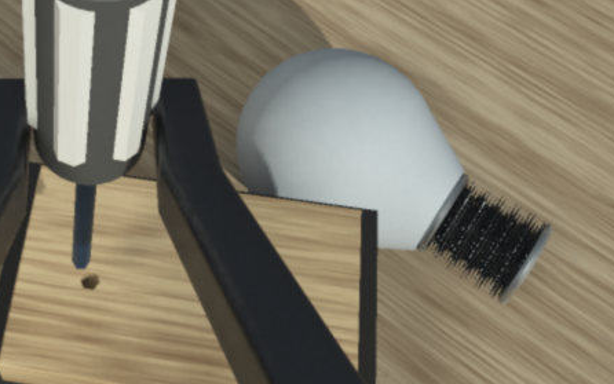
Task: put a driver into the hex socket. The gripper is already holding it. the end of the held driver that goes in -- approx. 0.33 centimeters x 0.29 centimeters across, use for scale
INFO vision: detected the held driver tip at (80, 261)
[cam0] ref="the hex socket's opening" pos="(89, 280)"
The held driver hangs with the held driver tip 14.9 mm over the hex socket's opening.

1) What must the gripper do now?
Swing the driver's upper end 3.9° left, pivoting on its lower end. Twist it 9.8° clockwise, as seen from its upper end. Move the driver 0.1 cm right and 0.2 cm away from the camera. Then guide it straight in.
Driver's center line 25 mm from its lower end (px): (84, 205)
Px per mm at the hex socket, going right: 5.1
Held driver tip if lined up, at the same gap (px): (86, 250)
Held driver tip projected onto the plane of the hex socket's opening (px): (84, 290)
